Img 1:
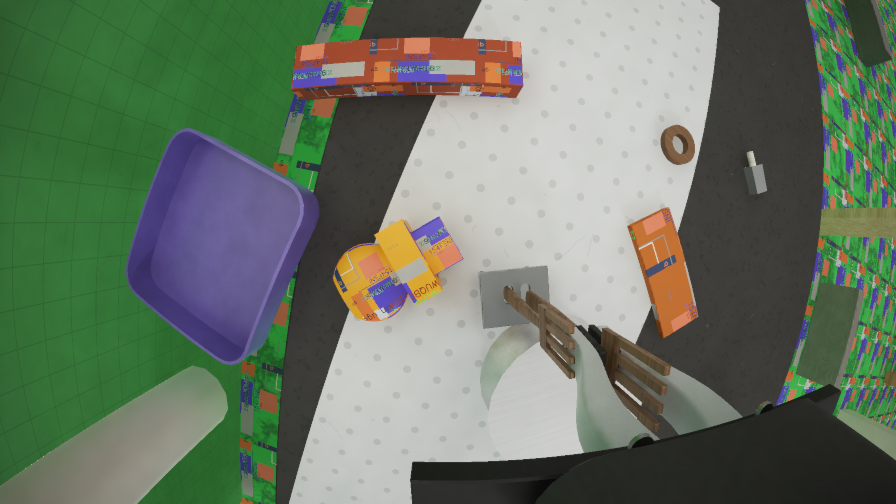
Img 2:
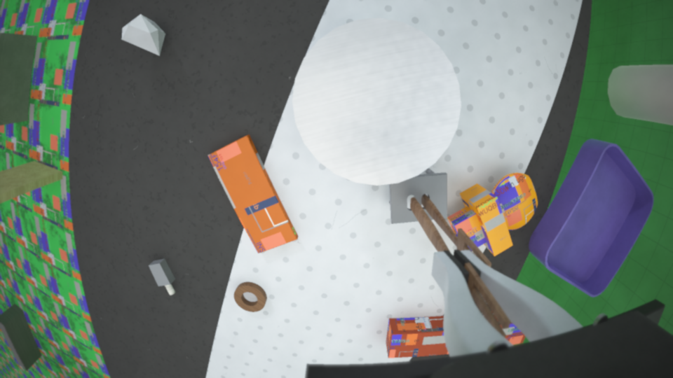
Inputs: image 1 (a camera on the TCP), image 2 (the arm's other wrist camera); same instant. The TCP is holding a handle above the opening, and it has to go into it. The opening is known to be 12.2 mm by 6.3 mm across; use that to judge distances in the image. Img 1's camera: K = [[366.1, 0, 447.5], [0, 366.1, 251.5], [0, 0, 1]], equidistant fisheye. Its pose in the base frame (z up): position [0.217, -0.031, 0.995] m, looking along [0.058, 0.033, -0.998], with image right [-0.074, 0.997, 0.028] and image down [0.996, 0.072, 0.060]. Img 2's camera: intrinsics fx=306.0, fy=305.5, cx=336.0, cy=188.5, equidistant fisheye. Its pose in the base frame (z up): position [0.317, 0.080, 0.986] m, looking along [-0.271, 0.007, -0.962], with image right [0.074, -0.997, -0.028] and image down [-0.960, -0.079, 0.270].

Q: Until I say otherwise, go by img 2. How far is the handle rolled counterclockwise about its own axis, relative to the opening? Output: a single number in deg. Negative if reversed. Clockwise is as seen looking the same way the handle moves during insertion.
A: -5
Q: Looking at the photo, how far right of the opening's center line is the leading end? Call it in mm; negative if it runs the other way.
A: -0.4
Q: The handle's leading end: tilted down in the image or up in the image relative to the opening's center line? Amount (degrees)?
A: 0°
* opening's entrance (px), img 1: (525, 293)
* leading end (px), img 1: (527, 296)
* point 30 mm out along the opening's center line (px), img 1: (538, 302)
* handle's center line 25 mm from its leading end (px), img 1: (538, 305)
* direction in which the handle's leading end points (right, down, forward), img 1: [-0.03, -0.06, 1.00]
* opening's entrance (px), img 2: (411, 202)
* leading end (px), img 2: (411, 201)
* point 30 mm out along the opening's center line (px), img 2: (420, 217)
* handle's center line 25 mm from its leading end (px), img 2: (419, 213)
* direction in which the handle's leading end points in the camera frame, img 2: [0.03, -0.27, 0.96]
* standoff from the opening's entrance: 2.9 mm
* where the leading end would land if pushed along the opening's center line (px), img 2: (411, 200)
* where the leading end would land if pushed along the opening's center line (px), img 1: (526, 295)
